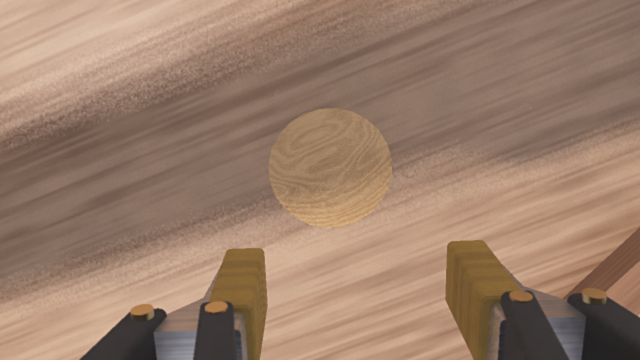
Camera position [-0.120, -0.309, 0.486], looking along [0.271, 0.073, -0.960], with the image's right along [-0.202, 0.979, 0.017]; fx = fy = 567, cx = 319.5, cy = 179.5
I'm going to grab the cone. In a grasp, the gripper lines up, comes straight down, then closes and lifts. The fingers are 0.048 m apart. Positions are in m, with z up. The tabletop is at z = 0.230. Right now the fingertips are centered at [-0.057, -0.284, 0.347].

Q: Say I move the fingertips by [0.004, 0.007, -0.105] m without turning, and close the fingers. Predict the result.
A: It slips out of the fingers as they lift.

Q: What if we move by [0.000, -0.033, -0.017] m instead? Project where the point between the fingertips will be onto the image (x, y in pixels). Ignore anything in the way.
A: [239, 230]

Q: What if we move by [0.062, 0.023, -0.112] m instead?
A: [356, 295]

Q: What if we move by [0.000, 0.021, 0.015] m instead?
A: [445, 318]

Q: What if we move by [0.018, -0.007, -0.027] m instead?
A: [314, 285]

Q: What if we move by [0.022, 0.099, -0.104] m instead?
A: [534, 256]

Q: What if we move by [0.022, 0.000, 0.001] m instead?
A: [338, 348]
